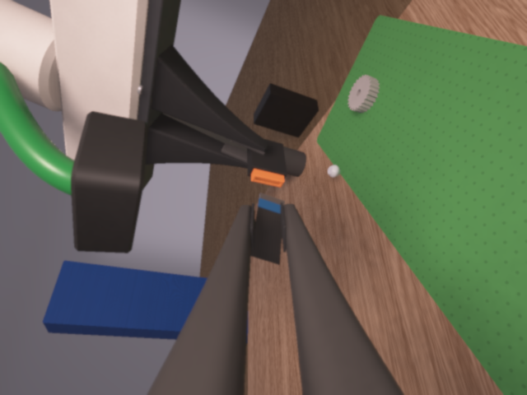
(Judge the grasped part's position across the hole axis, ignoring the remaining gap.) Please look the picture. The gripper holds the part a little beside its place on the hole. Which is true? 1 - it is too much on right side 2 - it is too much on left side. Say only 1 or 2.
1
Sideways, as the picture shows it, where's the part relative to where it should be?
Too far right
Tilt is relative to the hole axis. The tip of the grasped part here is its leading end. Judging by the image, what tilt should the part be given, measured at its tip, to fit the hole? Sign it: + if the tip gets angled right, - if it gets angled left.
-8°
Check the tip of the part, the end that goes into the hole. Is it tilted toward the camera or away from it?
Away from it
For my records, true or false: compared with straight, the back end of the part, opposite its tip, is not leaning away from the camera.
True
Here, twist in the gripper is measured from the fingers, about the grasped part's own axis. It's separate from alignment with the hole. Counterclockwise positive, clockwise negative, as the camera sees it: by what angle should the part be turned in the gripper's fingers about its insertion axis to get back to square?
22°
